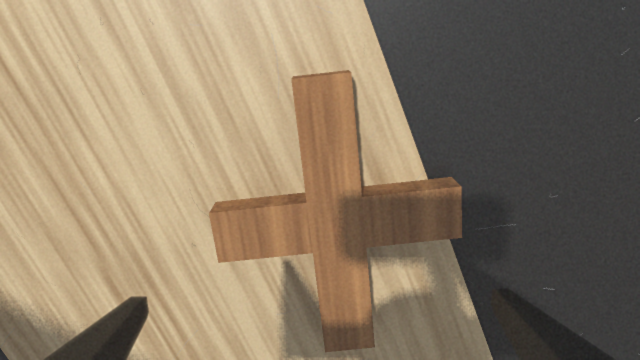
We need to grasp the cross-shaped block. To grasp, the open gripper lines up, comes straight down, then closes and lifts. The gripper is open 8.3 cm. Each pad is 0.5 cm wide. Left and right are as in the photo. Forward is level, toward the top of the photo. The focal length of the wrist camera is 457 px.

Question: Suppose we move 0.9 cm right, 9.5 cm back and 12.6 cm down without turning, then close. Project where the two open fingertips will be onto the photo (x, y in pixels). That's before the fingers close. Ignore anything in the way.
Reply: [259, 328] and [406, 325]

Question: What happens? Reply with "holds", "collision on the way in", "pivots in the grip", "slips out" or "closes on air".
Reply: holds

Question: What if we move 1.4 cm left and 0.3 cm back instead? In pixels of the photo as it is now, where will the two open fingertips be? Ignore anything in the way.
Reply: [89, 316] and [431, 309]

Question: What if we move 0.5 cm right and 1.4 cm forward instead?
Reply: [160, 249] and [517, 242]
